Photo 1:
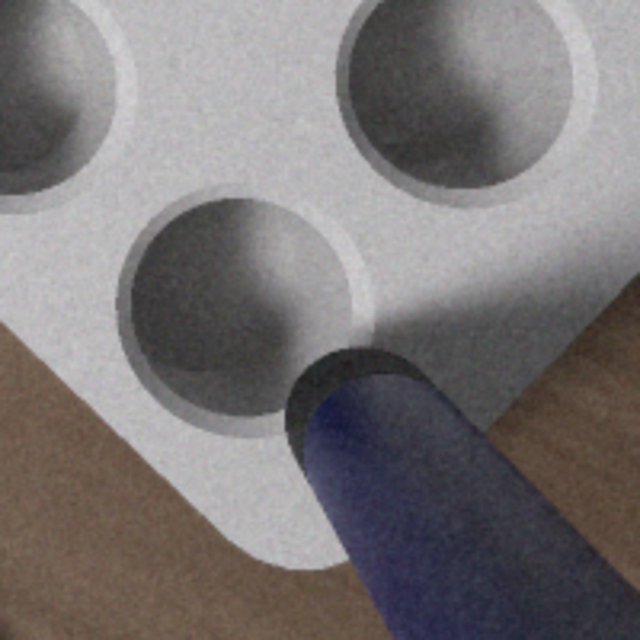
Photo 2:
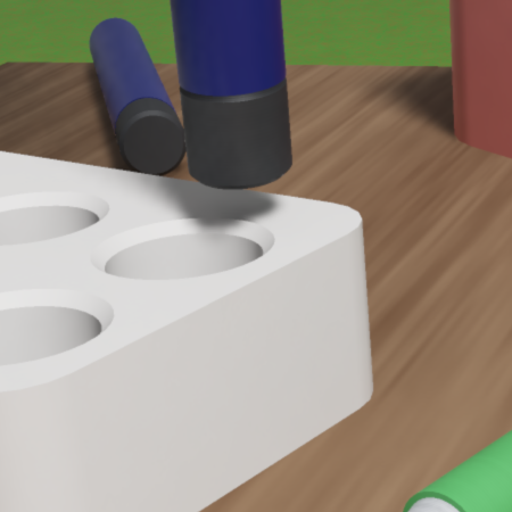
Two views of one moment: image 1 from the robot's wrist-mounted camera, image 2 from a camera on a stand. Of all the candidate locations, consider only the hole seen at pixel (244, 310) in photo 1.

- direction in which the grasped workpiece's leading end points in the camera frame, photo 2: [0.06, 0.86, 0.51]
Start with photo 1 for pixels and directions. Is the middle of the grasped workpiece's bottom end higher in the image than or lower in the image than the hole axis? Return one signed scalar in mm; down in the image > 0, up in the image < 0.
+10.2
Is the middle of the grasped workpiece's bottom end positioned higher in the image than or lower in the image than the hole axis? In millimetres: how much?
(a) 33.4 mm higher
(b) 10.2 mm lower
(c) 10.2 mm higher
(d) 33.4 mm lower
b
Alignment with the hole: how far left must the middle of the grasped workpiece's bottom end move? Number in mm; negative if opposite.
+10.4
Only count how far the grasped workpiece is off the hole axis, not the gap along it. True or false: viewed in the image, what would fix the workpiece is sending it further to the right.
False
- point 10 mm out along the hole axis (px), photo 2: [175, 182]
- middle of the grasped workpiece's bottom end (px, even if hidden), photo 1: [363, 422]
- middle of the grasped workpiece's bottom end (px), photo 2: [240, 171]
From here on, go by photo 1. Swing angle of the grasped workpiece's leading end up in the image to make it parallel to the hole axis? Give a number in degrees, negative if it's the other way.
-0.2
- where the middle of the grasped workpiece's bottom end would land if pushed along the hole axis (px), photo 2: [245, 219]
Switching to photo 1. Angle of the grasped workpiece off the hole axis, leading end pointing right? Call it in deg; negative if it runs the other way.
+6.0
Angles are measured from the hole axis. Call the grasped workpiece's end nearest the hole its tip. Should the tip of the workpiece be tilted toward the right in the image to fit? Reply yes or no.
no
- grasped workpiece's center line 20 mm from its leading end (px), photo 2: [229, 44]
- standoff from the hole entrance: 7.7 mm
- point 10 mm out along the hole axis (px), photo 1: [265, 326]
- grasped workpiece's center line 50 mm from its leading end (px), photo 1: [470, 566]
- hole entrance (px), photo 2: [182, 247]
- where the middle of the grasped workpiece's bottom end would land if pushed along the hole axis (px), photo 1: [344, 406]
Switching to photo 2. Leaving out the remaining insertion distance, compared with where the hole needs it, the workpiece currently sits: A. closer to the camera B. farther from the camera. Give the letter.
B
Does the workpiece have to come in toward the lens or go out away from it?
in
